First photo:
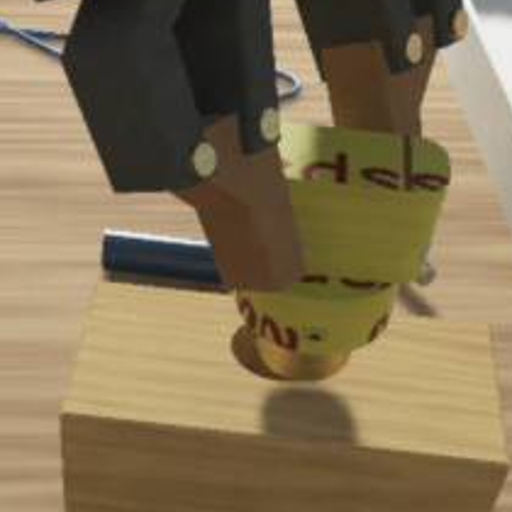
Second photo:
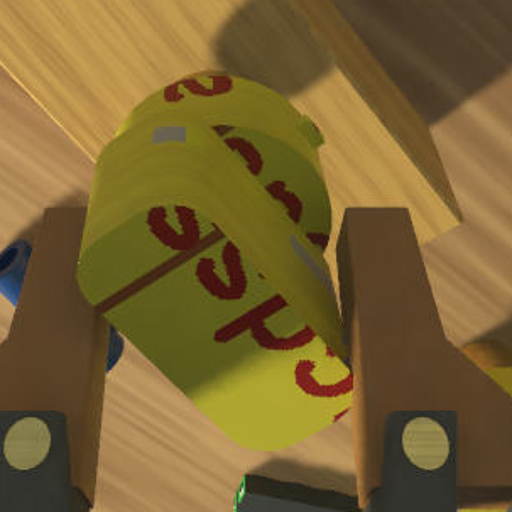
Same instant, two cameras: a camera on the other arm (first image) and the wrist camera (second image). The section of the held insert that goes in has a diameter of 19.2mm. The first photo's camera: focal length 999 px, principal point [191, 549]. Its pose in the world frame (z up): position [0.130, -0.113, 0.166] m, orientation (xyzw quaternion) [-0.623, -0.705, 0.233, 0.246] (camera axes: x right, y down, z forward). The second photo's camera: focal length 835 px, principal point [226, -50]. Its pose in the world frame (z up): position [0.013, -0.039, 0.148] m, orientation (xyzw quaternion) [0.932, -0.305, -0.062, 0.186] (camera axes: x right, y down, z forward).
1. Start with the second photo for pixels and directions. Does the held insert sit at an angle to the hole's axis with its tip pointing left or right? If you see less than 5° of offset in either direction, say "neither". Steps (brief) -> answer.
Tip at [211, 120]
30 mm back along its center line: [217, 248]
If it were straight, that would be at [207, 255]
The difference has a component of 10.0 px right
At about 7.89 px/mm, that's 10.0 / 7.89 = 1.3 mm
Its back end leans asin(1.3 / 30) = 2° that way, so its tip points left
Answer: neither
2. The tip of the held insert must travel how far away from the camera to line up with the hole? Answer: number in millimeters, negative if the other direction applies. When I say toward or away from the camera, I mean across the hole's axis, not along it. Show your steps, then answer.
The second photo: tip at [211, 120], hole at [194, 139]
The first photo: tip at [303, 350], hole at [281, 348]
Let g be the gap along the axis, d the offset away from the second photo's camera, and s the offset to the right in the second photo
s ≈ 2.7 mm
In the second photo it looks -3.0 mm out along the axis: 0.58 g + 0.82 d - 0.01 s = -3.0
In the first photo it looks 4.5 mm across the axis (right is positive): -0.81 d - 0.59 s = 4.5
Solving: g = 5.5 mm, d = -7.5 mm
Answer: 7.5
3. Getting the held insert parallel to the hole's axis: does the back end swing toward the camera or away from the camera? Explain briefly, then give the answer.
If it were straight, the held insert would be seen about 34° from end-on
It's seen about 32° from end-on
Its back end leans 34 - 32 = 2° toward the camera, so its tip points away from the camera
Answer: Away
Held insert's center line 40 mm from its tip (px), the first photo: [337, 177]
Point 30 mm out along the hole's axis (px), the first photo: [301, 224]
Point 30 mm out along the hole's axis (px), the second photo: [186, 269]
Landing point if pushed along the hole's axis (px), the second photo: [212, 101]
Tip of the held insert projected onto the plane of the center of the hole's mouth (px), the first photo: [299, 370]
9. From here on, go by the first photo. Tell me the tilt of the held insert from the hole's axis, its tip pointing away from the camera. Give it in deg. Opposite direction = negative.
3
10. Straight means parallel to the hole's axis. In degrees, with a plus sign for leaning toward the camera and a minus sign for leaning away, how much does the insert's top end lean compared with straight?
+3°
